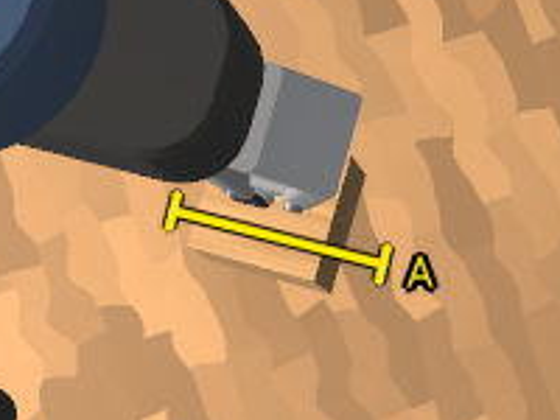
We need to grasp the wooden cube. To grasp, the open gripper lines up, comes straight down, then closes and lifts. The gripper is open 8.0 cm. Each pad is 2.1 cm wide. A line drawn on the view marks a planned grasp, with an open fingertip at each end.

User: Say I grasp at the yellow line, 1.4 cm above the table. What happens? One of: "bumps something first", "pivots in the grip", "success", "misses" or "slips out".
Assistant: success
